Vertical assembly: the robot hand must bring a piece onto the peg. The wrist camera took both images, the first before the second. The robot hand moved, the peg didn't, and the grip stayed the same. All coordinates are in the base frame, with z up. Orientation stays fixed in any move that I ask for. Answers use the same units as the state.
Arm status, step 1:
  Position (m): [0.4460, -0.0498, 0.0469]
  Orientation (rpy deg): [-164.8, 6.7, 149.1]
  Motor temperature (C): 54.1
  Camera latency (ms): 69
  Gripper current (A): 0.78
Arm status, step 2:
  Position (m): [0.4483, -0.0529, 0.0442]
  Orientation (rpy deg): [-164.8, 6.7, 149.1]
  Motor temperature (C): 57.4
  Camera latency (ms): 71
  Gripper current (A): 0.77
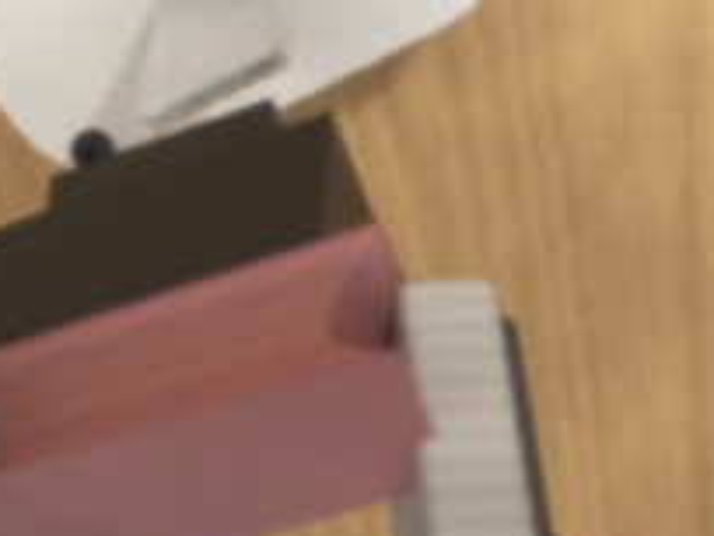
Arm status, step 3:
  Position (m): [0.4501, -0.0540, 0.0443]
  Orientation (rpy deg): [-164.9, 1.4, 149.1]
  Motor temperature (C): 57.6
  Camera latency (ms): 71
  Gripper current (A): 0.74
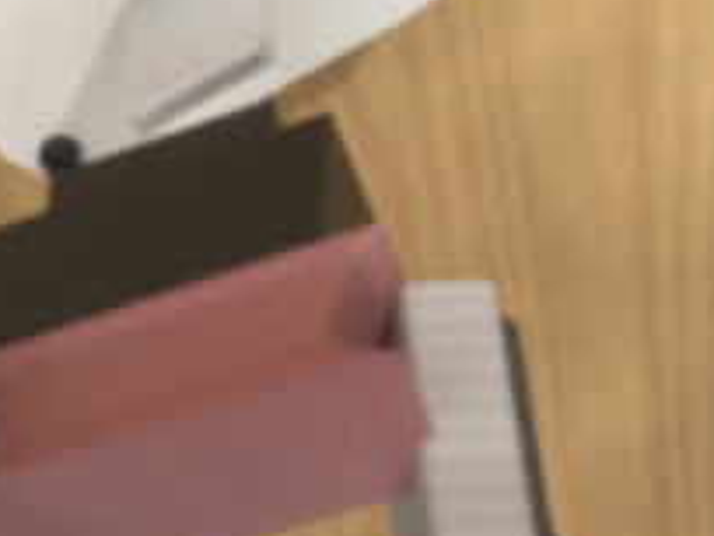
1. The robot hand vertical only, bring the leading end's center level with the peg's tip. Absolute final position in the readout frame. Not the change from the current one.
[0.4501, -0.0540, 0.0335]
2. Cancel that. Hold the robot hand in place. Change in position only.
[0.0000, 0.0000, 0.0000]
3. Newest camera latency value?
71 ms
